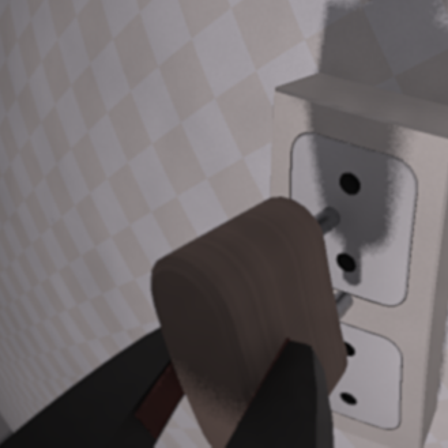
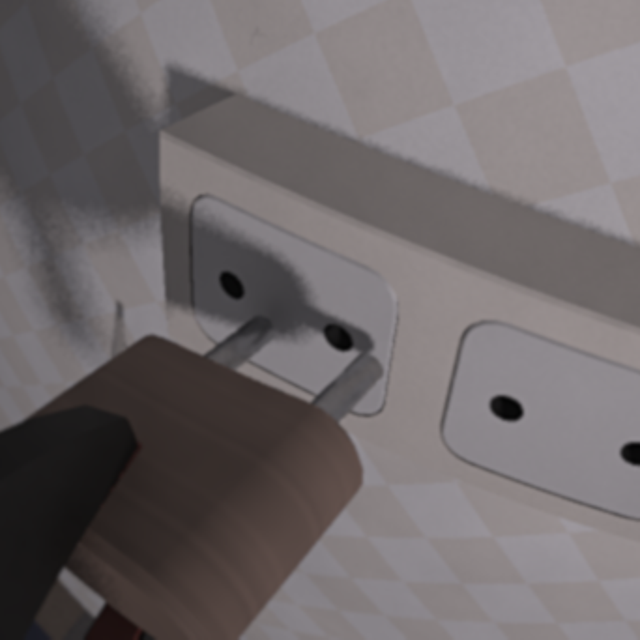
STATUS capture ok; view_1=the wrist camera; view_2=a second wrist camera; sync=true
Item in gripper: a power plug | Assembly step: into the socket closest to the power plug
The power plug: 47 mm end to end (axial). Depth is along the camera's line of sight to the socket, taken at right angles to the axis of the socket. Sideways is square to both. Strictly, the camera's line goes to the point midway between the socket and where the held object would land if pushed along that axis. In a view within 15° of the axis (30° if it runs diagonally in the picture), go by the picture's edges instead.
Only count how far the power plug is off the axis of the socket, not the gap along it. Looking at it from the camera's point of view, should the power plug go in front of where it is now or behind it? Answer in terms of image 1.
front

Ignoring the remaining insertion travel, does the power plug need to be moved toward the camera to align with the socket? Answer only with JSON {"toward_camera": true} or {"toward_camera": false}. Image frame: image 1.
{"toward_camera": true}

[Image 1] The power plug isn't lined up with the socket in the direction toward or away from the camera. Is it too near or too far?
Too far

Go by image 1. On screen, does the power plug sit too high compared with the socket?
No

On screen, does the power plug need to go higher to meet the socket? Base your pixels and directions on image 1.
Yes

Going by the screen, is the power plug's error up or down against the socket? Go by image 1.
The error is down on the screen.

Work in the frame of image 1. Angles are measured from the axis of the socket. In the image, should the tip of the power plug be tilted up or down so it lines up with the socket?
up

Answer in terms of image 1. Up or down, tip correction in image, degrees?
Up 3°

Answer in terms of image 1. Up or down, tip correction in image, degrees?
Up 3°

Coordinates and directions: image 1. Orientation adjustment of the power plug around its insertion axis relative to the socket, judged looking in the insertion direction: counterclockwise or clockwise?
clockwise

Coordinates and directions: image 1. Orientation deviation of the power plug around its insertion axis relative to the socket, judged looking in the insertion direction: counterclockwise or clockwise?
counterclockwise

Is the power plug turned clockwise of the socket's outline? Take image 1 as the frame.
No.

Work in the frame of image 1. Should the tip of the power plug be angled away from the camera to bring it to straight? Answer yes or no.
no
